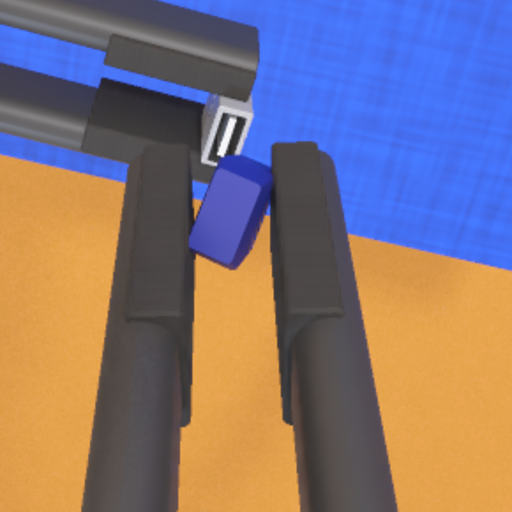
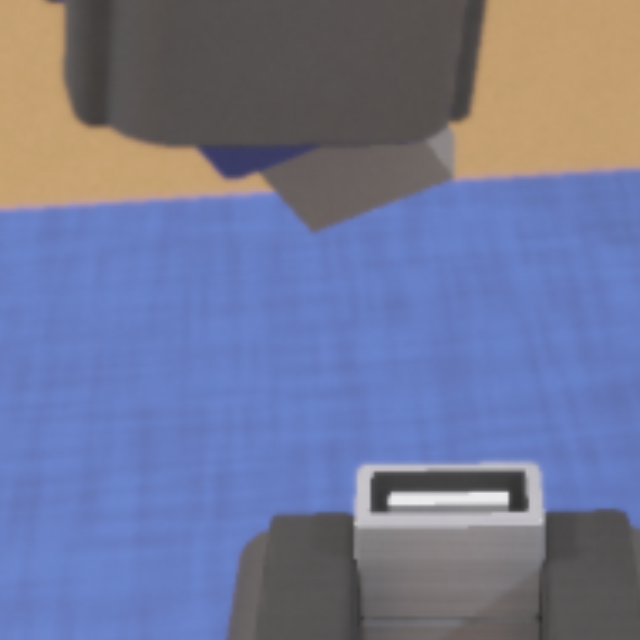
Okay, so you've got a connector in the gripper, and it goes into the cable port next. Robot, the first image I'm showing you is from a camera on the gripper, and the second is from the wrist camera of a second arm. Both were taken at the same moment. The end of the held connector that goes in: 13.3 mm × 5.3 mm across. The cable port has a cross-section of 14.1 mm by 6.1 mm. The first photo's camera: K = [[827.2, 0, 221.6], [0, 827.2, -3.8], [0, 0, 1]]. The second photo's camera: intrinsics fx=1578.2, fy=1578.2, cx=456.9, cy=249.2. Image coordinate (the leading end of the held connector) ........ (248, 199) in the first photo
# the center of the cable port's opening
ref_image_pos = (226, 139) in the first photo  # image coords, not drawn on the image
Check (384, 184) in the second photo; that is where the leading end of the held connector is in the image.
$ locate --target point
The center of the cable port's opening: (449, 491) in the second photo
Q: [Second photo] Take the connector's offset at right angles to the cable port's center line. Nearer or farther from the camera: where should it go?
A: nearer

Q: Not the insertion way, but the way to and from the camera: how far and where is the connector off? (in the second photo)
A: 3.1 mm too far from the camera

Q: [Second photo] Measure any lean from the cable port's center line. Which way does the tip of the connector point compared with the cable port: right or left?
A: Right

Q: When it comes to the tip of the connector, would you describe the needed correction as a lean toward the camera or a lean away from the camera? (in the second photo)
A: Toward

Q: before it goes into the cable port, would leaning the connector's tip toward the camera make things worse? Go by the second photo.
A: no

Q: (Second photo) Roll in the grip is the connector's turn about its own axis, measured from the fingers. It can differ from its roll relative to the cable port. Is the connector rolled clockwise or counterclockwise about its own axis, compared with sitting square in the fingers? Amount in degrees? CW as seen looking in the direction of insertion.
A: 24.0° clockwise

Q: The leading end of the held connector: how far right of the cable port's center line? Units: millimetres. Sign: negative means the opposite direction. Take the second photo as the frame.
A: -5.0

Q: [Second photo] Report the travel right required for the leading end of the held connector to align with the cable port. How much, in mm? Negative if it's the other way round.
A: 5.0

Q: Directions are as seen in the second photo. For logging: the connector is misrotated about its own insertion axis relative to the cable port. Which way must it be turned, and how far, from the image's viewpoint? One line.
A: counterclockwise 4.2 degrees
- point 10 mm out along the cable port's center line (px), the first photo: (227, 162)
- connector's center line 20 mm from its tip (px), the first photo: (237, 206)
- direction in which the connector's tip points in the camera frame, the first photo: [0.13, 0.17, 0.98]
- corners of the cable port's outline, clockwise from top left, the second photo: (371, 471), (525, 469), (529, 512), (369, 514)
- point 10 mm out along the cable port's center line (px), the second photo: (448, 400)
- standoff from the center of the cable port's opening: 29.6 mm
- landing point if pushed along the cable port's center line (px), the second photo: (393, 471)
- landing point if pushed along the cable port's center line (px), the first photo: (244, 125)
